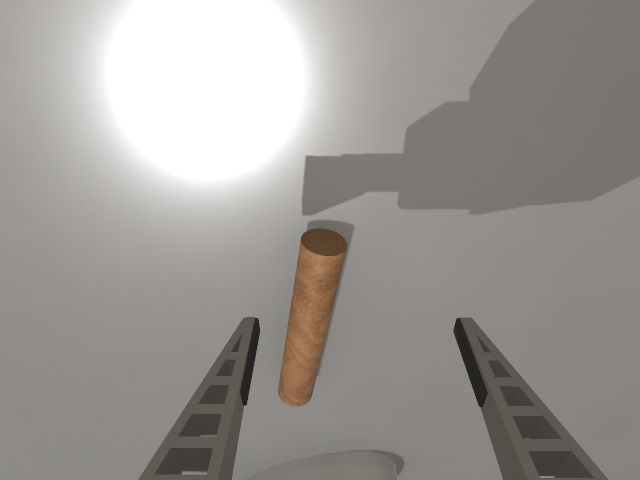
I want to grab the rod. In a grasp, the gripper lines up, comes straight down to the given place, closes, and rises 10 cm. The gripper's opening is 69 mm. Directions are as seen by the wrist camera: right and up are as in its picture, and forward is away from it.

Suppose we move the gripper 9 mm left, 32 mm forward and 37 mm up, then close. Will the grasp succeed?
No.
